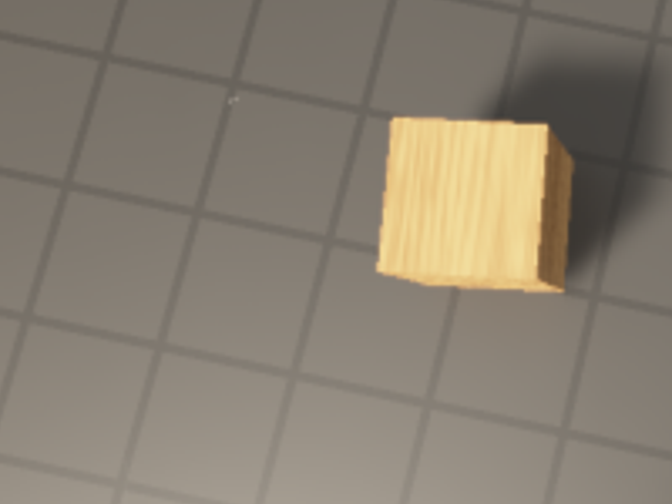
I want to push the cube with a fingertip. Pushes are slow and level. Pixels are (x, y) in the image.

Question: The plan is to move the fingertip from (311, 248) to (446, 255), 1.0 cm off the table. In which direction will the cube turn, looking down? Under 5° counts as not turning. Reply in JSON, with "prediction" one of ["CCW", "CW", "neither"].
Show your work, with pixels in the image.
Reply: In the image, it goes mostly right.
The center of mass is at (484, 210). Projected to the push's height, it's at (494, 217).
The push's line passes below the center of mass.
Pushing right, below the center of mass, turns it counterclockwise.
Answer: {"prediction": "CCW"}
